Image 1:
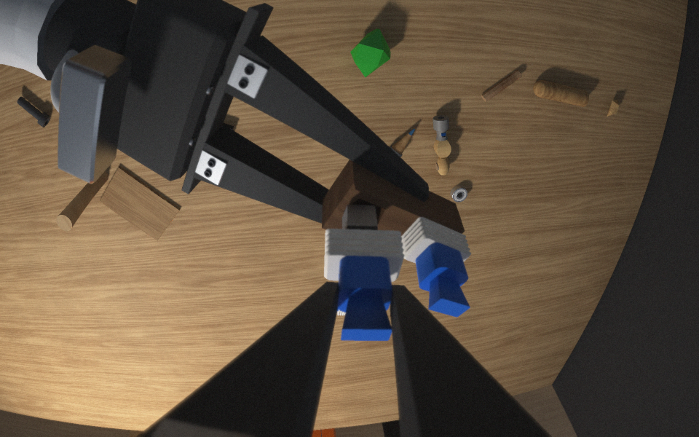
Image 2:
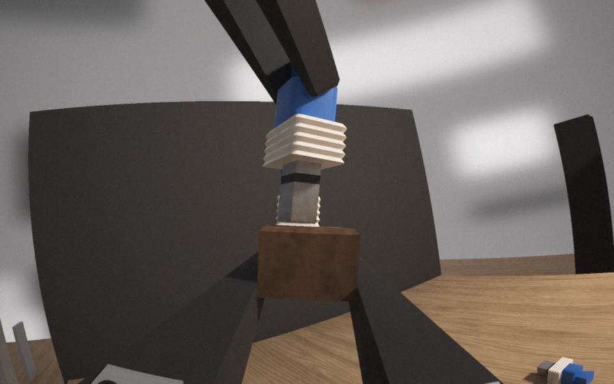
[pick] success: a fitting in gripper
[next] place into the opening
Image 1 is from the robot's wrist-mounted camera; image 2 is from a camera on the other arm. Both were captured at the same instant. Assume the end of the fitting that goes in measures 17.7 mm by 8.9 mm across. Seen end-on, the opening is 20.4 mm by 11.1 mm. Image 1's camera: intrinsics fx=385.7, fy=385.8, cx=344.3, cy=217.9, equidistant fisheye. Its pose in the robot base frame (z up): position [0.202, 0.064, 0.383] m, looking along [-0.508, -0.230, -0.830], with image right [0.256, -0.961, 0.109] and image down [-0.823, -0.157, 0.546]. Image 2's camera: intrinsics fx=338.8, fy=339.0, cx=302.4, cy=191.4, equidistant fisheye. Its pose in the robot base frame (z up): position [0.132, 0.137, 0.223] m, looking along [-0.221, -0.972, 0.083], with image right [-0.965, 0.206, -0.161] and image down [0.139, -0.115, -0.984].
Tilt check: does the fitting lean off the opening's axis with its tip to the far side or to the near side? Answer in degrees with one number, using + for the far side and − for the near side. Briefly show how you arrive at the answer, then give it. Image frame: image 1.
Tip at (360, 211)
50 mm back along its center line: (364, 297)
If it were straight, that would be at (366, 293)
The difference has a component of 3.0 px to the far side
At about 1.37 px/mm, that's 3.0 / 1.37 = 2.2 mm
Its back end leans asin(2.2 / 50) = 3° that way, so its tip points to the near side
Answer: -3
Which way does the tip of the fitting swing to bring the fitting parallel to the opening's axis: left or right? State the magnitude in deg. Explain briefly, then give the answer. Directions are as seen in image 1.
Tip at (360, 211)
50 mm back along its center line: (364, 297)
If it were straight, that would be at (366, 293)
The difference has a component of 2.0 px left
At about 2.42 px/mm, that's 2.0 / 2.42 = 0.8 mm
Its back end leans asin(0.8 / 50) = 1° that way, so its tip points right
Answer: left, 1 deg
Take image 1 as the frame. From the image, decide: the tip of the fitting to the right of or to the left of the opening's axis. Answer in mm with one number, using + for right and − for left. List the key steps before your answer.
Tip at (360, 211), opening at (366, 211)
Gap along the axis ≈ 1.6 mm
Pushed straight in, it lands at (360, 208)
Its miss has a component of 6.2 px left
Scale that way ≈ 1.99 px/mm
Offset = 6.2 / 1.99 = 3.1 mm
Answer: -3.1
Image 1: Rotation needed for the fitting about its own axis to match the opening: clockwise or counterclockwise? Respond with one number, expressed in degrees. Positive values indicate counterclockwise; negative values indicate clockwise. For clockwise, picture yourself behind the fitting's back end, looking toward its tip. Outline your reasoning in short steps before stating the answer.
Across its tip, its midline runs from (343, 210) to (376, 211)
Matched to the opening, that would run from (345, 205) to (374, 216)
So it's rolled about 25° counterclockwise
Answer: -25
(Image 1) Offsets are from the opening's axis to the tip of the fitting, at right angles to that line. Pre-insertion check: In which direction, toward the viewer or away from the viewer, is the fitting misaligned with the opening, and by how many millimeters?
Toward the viewer, 1.9 mm
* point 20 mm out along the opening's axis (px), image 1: (369, 240)
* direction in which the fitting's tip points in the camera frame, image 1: [-0.01, -0.73, 0.69]
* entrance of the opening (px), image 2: (294, 226)
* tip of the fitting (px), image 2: (294, 222)
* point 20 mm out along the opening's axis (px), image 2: (296, 174)
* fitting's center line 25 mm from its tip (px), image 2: (300, 156)
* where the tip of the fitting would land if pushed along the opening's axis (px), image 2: (294, 226)
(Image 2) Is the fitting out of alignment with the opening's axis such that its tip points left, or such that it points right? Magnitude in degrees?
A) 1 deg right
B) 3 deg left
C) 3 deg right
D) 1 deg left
B
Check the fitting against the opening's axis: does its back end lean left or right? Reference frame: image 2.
right
